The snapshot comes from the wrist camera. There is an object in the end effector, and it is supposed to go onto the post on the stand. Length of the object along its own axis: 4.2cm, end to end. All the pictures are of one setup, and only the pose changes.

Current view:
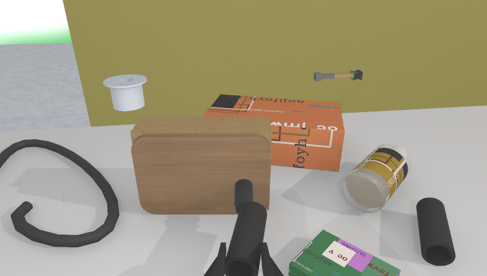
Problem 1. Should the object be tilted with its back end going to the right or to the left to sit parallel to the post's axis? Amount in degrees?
right, 9.1°
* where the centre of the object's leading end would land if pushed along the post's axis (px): (253, 211)

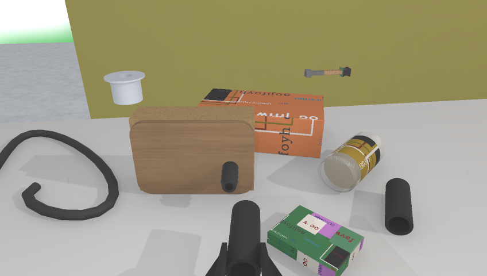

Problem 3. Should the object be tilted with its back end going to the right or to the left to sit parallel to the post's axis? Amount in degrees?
right, 2.3°
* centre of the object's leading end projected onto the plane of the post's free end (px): (245, 183)

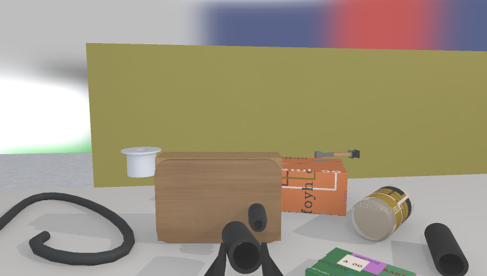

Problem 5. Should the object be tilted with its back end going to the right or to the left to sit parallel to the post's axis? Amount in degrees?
left, 8.2°
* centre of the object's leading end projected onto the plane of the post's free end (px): (235, 230)

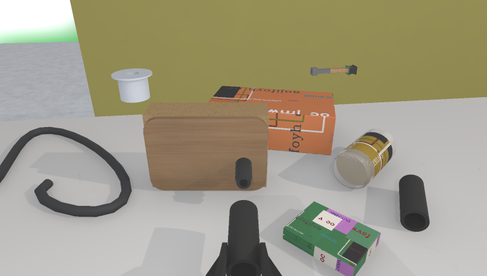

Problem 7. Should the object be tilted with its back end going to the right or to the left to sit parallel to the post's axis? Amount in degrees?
0.0°
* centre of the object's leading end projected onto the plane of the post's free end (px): (243, 183)

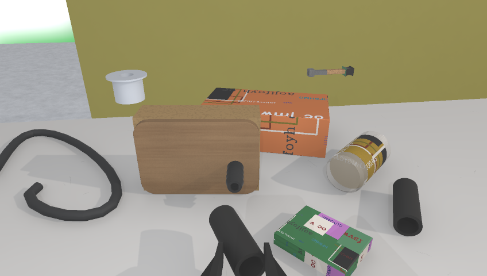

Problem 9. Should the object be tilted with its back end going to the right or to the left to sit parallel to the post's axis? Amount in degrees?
left, 20.6°
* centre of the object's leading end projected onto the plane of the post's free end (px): (224, 190)

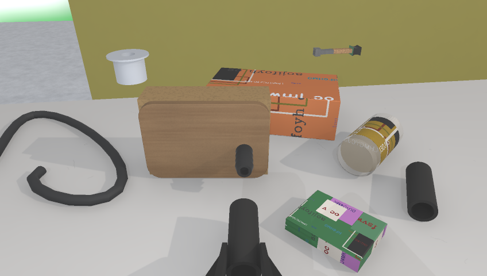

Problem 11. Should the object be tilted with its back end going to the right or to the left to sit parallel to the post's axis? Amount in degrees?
0.0°
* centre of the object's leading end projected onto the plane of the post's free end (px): (243, 182)

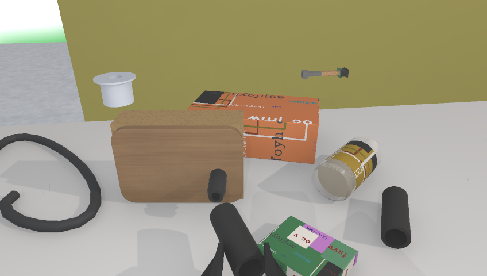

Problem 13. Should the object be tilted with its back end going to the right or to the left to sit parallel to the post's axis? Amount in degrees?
left, 19.6°
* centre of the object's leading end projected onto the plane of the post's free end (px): (224, 197)

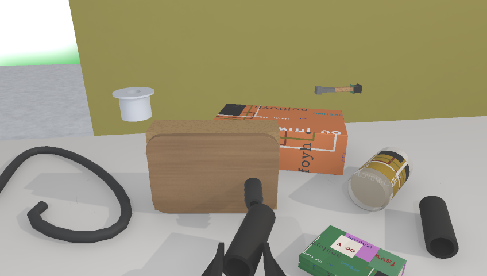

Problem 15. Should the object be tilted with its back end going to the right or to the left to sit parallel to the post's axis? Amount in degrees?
right, 17.9°
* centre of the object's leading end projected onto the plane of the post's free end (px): (260, 205)
